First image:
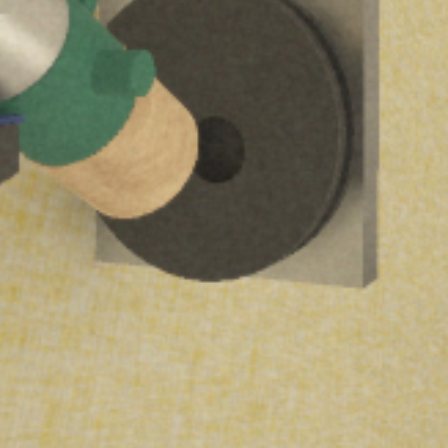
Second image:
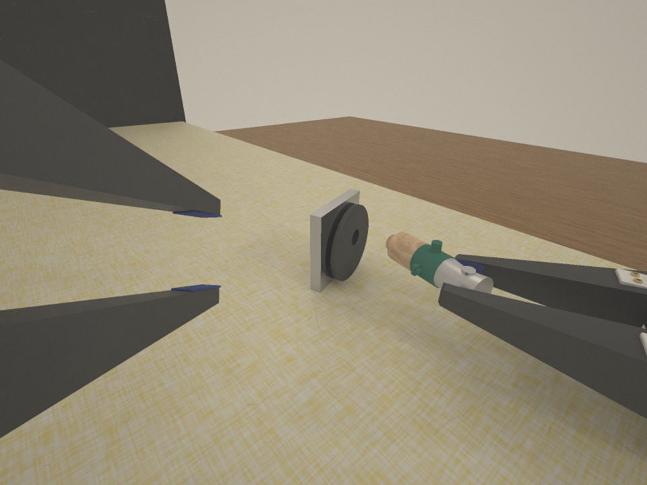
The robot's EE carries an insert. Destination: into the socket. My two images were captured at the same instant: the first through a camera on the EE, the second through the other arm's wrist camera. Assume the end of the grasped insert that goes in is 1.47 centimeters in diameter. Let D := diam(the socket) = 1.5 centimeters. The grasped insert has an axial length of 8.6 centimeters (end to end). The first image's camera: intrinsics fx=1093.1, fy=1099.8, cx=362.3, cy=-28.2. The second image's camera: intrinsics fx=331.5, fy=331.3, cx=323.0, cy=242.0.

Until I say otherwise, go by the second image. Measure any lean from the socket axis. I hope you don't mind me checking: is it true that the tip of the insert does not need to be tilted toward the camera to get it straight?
No

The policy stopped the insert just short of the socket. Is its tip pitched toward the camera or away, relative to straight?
Its tip is pitched away from the camera.

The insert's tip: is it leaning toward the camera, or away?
away

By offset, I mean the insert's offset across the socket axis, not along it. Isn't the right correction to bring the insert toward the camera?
No

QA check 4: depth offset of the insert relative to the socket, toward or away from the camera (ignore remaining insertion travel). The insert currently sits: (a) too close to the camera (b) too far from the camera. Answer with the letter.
a

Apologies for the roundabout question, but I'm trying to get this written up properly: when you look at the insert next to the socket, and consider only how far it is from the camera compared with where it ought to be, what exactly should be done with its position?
Move it farther from the camera

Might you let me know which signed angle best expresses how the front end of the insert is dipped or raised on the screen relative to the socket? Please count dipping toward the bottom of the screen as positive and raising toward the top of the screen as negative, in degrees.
-12°

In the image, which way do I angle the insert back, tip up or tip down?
Tip down

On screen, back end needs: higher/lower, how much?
Higher, 12°

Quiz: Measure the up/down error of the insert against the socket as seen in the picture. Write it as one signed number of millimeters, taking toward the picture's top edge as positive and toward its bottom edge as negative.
+4.3 mm

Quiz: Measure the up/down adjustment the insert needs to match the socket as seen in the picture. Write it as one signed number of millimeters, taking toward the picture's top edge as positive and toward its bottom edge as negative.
-4.3 mm

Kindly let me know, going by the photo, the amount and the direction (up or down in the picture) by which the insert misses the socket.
Up, 4.3 mm
